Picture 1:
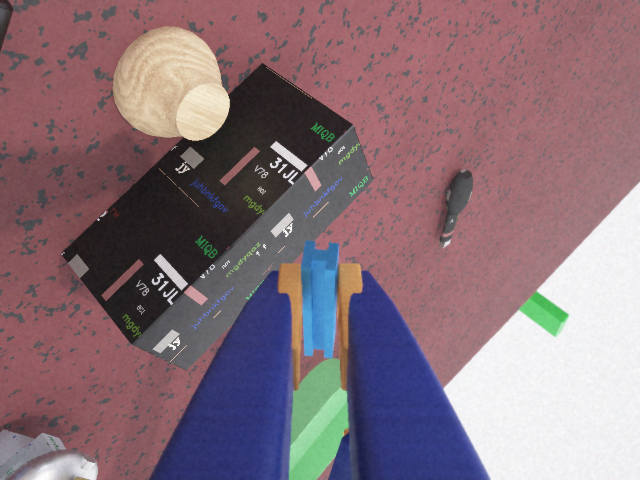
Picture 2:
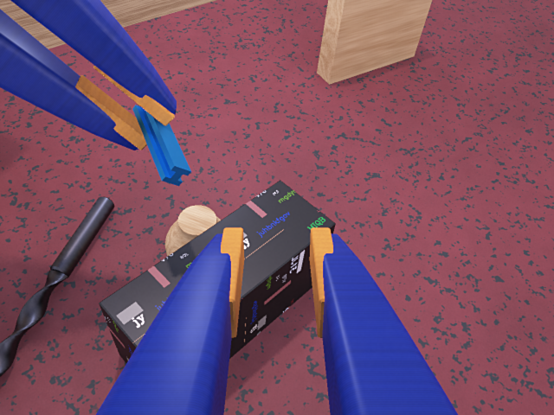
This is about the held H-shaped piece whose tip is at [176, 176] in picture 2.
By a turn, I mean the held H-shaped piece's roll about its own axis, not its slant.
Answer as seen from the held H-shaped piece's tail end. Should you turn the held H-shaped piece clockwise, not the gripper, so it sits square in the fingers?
no
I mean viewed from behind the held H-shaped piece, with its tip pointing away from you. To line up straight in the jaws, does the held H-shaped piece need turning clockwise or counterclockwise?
counterclockwise
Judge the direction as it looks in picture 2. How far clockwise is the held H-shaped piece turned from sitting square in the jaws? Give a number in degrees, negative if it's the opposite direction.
-7
